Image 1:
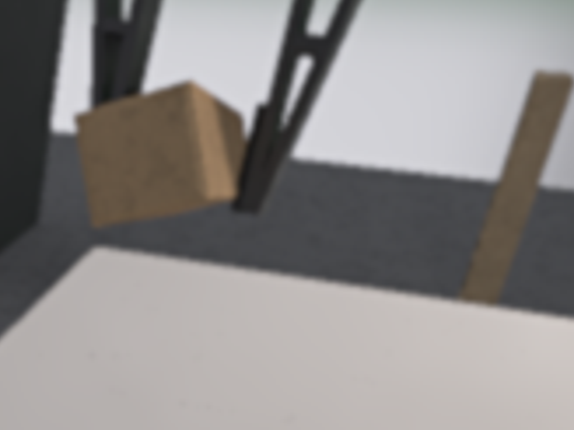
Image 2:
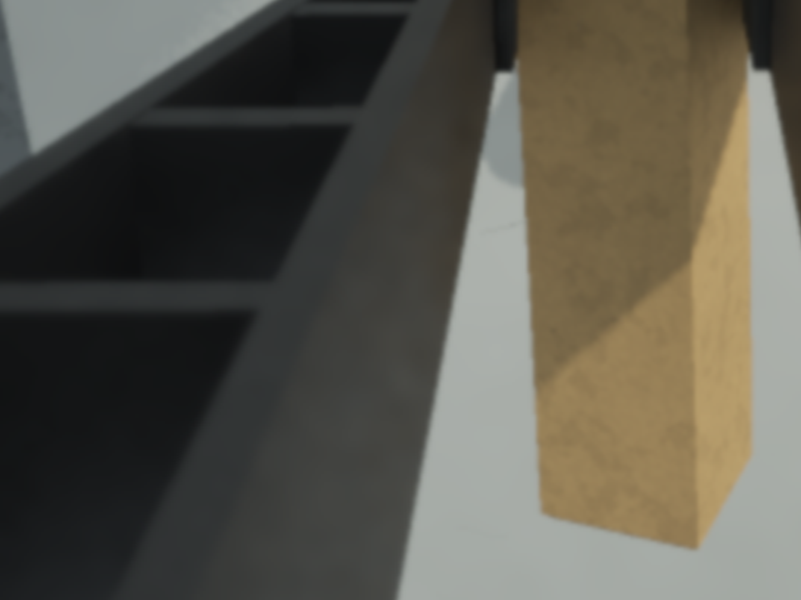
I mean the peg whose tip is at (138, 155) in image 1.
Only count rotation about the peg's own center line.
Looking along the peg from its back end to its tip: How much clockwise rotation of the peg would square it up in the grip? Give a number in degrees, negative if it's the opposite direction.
-22

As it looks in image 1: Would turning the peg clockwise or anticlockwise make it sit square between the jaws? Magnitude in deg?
22 deg clockwise

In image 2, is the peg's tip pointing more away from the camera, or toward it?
away

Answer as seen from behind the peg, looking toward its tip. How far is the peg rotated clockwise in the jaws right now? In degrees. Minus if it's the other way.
+22
